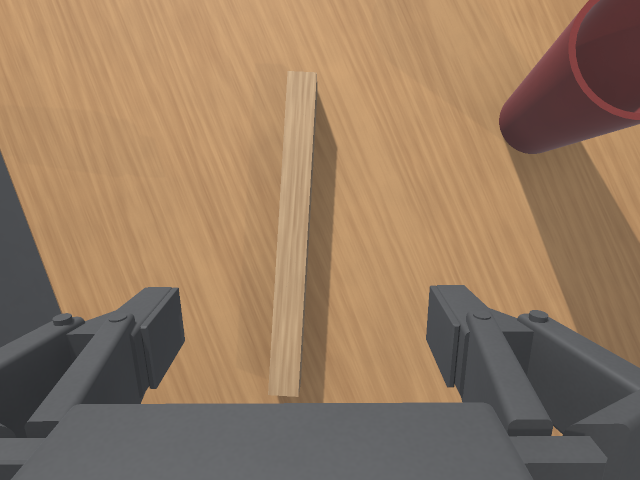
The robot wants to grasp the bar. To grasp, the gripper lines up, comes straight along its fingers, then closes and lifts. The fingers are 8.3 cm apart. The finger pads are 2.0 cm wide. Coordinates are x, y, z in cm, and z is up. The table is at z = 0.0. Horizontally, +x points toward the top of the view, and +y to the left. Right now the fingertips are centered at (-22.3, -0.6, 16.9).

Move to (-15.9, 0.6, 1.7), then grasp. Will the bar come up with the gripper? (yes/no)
yes

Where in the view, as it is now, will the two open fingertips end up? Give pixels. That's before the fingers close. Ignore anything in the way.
(240, 195) and (357, 194)

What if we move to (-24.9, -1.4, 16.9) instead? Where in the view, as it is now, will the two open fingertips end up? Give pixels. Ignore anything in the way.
(204, 393) and (451, 392)

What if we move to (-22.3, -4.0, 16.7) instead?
(282, 313) and (525, 312)

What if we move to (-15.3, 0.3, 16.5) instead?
(163, 115) and (396, 112)

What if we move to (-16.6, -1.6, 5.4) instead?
(262, 197) and (397, 196)
